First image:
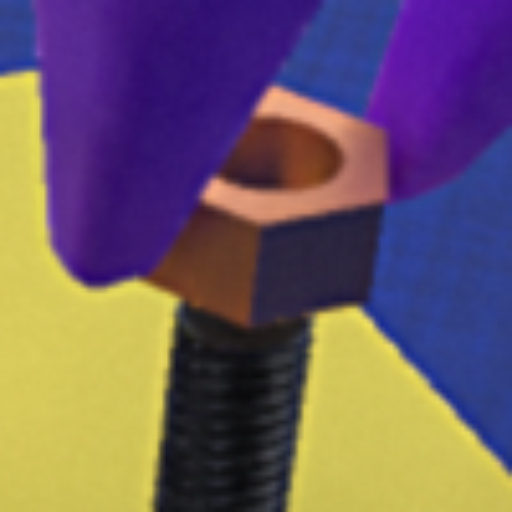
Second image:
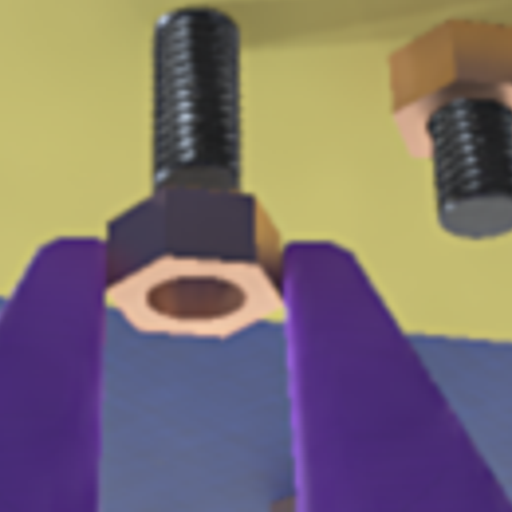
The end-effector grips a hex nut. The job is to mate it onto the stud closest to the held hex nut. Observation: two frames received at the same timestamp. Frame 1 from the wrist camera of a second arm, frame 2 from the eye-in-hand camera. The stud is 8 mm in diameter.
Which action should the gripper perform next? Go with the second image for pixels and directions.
It's lined up and straight, so push it straight on.
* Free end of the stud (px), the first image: (245, 311)
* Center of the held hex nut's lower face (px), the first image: (253, 259)
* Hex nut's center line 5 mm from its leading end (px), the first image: (263, 181)
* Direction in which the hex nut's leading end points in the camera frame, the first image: [-0.02, 0.81, 0.59]
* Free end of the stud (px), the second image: (196, 190)
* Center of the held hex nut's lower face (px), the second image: (195, 225)
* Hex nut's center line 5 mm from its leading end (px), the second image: (195, 279)
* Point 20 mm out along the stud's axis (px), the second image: (197, 411)
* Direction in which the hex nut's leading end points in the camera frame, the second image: [0.00, -0.85, 0.53]
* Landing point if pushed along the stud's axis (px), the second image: (195, 190)
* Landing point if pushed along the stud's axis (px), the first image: (247, 310)
